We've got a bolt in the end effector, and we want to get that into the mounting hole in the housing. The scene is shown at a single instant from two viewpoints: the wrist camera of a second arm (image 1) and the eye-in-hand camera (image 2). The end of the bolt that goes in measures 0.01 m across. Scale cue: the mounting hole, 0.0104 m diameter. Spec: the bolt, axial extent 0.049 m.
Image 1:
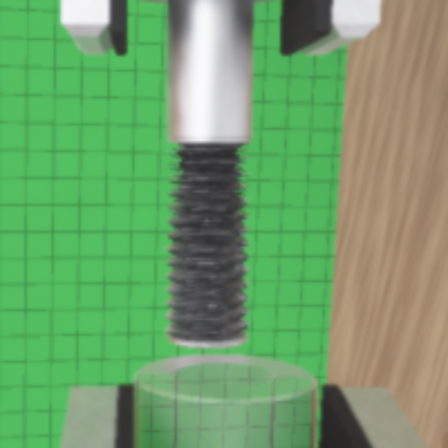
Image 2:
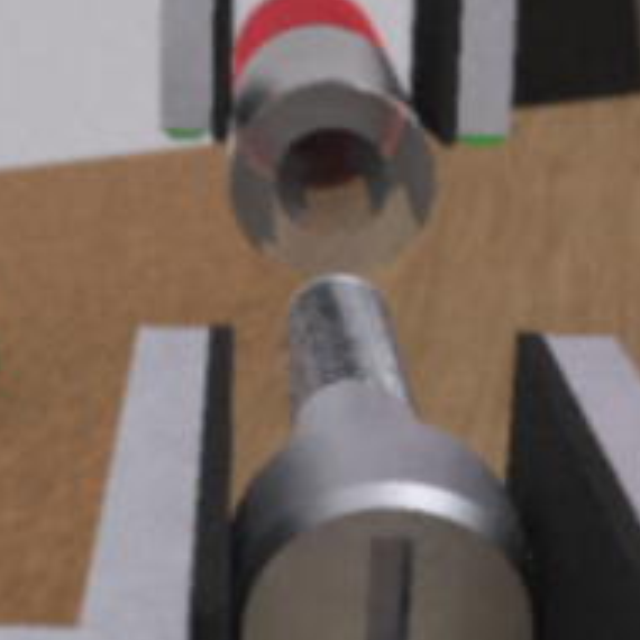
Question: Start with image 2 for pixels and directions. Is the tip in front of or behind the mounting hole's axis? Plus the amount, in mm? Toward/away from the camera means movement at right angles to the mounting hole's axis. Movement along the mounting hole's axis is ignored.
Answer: Behind, 13.1 mm
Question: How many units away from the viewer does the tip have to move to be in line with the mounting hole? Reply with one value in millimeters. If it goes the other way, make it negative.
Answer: -13.1
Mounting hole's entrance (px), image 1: (224, 374)
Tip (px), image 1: (206, 339)
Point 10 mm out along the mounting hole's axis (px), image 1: (225, 279)
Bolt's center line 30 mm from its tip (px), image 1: (209, 81)
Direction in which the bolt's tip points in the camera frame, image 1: [0.00, 0.99, 0.14]
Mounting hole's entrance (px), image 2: (332, 182)
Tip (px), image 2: (337, 322)
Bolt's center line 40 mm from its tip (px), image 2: (374, 553)
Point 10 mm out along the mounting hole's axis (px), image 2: (338, 216)
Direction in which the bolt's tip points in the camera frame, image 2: [0.01, -0.27, 0.96]
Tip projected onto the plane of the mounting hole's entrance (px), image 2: (336, 319)
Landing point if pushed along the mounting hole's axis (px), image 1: (206, 346)
